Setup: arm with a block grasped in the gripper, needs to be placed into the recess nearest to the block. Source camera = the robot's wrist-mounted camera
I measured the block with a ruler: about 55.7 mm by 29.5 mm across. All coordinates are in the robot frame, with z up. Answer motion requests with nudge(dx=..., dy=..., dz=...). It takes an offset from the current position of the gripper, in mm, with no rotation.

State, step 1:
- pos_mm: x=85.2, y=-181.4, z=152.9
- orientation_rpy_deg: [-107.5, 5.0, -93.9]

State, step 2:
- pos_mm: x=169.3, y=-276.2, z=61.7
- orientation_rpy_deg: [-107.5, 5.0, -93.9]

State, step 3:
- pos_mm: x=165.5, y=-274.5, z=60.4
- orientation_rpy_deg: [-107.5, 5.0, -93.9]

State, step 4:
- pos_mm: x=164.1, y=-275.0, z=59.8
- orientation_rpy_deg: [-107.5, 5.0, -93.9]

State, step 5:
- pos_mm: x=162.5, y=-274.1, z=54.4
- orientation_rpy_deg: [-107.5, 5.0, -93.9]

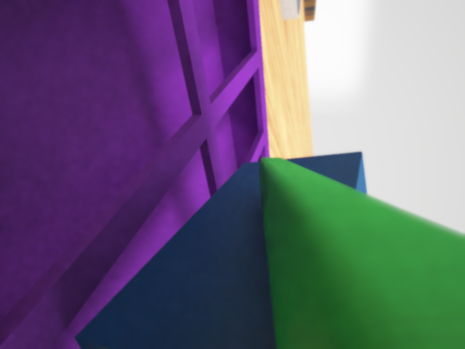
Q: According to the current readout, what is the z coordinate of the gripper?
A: 54.4
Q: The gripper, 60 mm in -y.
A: nudge(dx=0.0, dy=-60.0, dz=0.0)
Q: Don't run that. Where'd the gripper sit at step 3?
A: x=165.5, y=-274.5, z=60.4
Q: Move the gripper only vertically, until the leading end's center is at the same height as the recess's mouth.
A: nudge(dx=0.0, dy=0.0, dz=-7.7)
